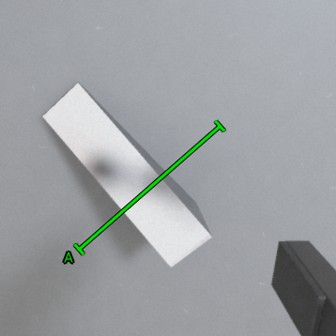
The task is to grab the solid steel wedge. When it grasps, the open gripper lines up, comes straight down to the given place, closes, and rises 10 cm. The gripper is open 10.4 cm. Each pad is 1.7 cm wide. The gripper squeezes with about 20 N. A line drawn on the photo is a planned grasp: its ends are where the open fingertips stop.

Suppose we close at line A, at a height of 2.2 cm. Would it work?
Yes
